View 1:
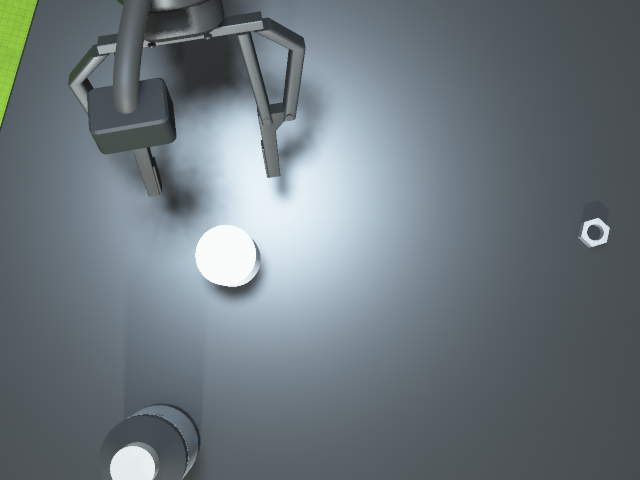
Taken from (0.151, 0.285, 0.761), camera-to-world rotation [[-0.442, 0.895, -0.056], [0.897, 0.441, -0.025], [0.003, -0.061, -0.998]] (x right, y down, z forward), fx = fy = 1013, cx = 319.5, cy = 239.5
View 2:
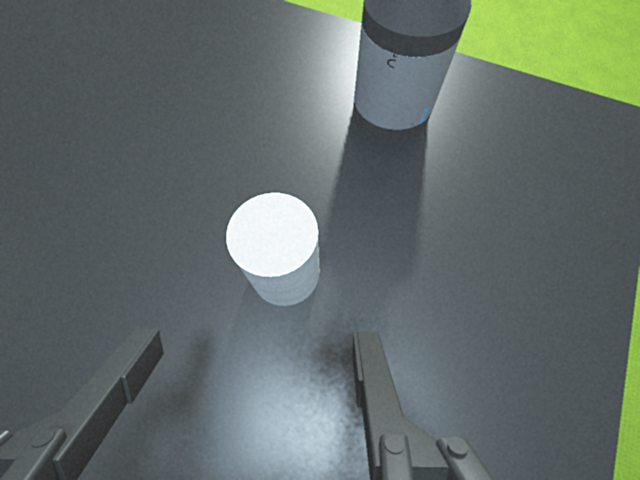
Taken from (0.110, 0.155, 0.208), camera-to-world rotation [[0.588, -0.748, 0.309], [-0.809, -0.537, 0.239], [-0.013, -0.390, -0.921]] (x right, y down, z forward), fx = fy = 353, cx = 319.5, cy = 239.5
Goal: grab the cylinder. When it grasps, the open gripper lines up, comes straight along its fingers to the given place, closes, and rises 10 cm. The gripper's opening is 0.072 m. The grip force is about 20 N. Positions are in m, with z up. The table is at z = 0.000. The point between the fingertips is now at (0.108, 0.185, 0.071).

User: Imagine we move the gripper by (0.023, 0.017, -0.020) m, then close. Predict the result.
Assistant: It slips out as the fingers close.

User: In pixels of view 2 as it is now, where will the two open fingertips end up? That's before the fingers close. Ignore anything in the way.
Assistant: (191, 282) and (347, 283)

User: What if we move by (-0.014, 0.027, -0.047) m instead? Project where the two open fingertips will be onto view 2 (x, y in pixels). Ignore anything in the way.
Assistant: (145, 344) and (286, 346)

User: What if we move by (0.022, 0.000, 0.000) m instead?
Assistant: (202, 294) and (383, 296)

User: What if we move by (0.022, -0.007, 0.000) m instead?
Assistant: (215, 306) and (399, 308)

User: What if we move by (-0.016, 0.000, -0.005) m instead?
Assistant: (136, 379) and (327, 382)
